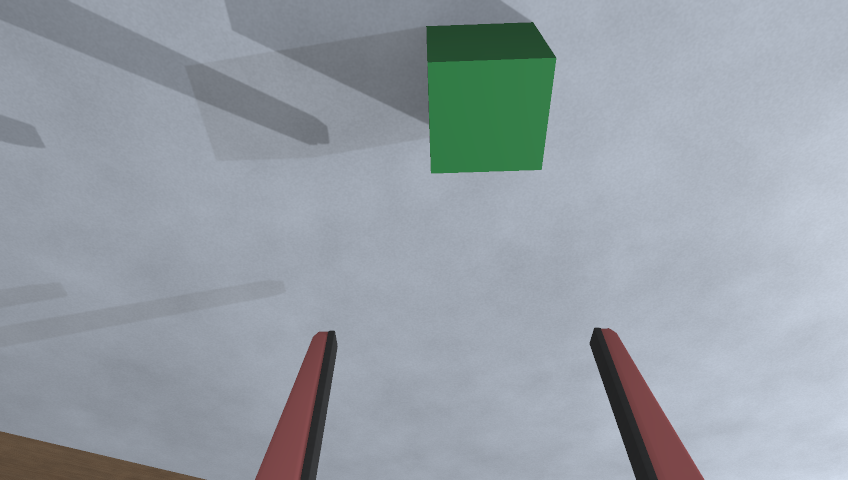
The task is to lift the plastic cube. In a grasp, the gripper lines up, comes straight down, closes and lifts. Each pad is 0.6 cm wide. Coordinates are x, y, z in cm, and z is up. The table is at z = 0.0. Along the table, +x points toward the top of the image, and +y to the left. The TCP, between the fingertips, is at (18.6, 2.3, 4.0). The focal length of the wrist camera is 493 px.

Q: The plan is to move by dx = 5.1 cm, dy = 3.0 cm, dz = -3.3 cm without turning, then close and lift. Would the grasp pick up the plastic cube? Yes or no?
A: No

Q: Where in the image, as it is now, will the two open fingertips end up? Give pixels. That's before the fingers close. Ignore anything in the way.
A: (208, 95) and (474, 92)
